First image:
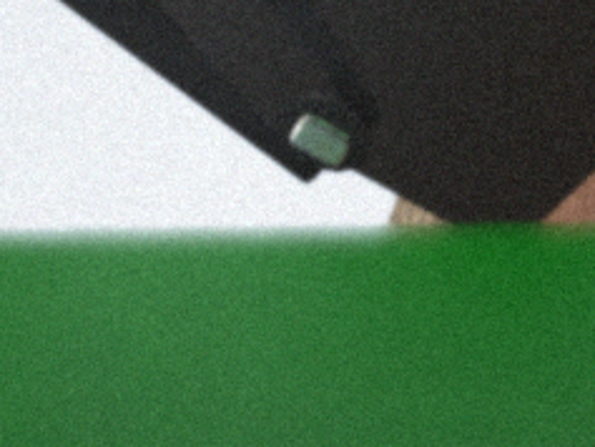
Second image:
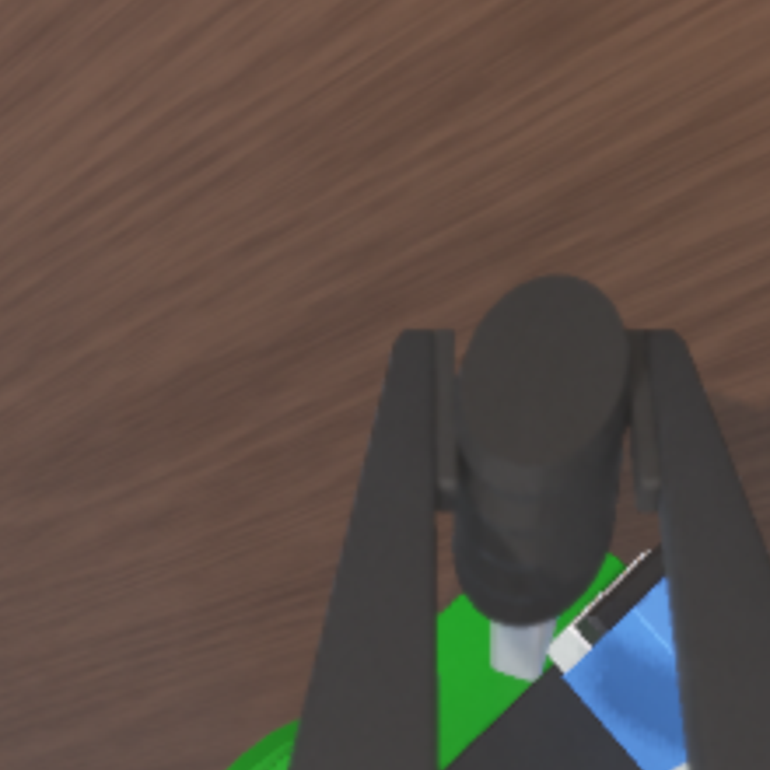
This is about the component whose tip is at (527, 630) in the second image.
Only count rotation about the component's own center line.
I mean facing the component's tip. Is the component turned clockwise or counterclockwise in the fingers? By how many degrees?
19° counterclockwise
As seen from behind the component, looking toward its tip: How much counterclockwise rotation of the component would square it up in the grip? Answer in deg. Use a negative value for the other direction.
19
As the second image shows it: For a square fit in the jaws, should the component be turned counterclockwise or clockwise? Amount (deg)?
19° counterclockwise
